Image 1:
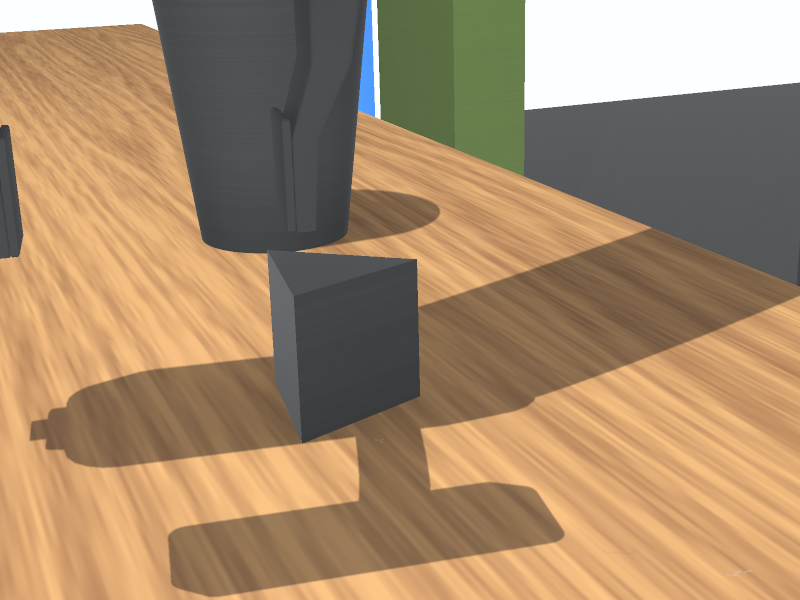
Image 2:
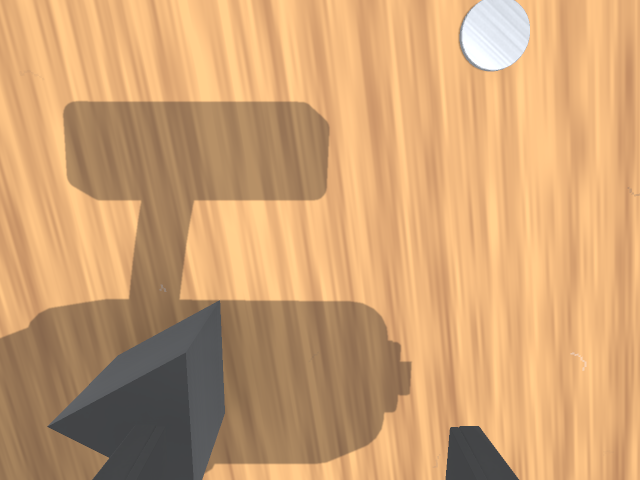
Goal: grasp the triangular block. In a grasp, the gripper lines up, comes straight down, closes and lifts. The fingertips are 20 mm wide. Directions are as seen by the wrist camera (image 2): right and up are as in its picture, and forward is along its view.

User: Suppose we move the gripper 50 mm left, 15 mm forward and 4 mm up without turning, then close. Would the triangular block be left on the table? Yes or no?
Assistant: No

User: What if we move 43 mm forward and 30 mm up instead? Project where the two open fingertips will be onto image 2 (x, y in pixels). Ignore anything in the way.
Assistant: (215, 305) and (407, 307)
